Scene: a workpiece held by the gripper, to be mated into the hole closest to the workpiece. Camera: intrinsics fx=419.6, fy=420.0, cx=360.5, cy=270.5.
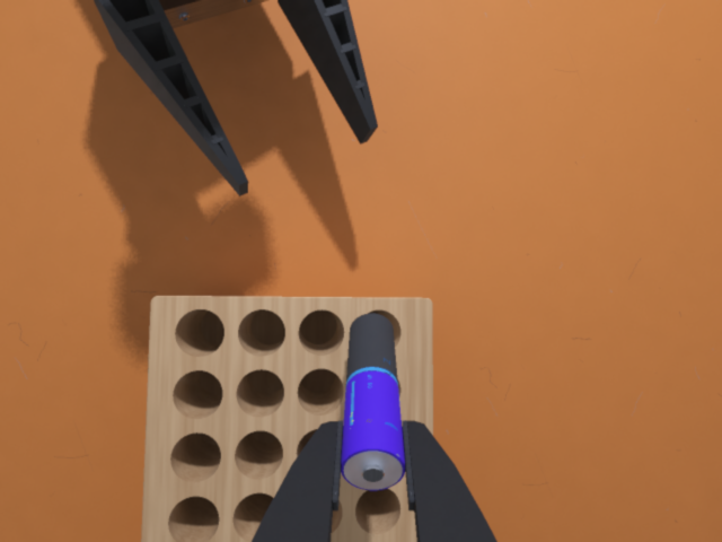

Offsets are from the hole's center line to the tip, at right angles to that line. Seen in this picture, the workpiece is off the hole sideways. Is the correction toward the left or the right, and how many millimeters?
Toward the right, 5.6 mm
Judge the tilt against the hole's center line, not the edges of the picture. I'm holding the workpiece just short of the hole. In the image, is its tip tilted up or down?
Up
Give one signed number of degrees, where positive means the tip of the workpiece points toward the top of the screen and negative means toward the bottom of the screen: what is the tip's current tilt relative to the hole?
32
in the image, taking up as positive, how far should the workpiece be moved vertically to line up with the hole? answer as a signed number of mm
-1.8 mm
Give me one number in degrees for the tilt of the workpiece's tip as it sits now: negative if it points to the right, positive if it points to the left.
-7°
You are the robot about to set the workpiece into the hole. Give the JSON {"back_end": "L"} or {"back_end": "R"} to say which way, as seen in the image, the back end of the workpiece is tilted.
{"back_end": "L"}
